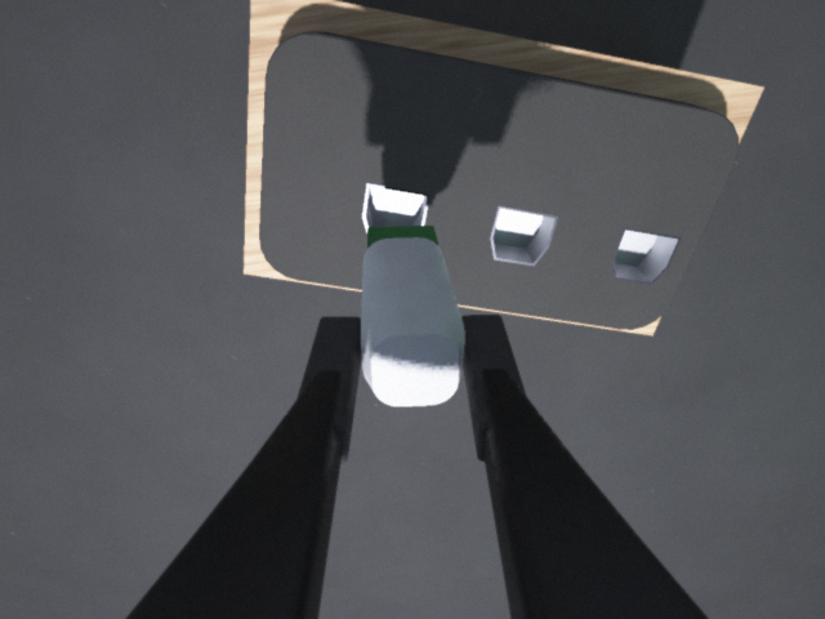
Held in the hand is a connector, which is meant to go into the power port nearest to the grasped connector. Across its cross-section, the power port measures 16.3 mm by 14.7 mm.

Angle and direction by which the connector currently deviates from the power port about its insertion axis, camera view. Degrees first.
10° counterclockwise
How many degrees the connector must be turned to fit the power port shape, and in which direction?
10° clockwise
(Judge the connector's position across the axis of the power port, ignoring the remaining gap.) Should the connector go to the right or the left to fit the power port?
It should go to the left.
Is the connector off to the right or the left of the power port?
It's off to the right.
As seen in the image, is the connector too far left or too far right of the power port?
Too far right
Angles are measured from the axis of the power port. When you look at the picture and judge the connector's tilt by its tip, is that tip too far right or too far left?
The tip is too far left.
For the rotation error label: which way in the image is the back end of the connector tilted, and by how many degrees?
Right, 3°
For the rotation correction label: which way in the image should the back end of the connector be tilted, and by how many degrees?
Left, 3°
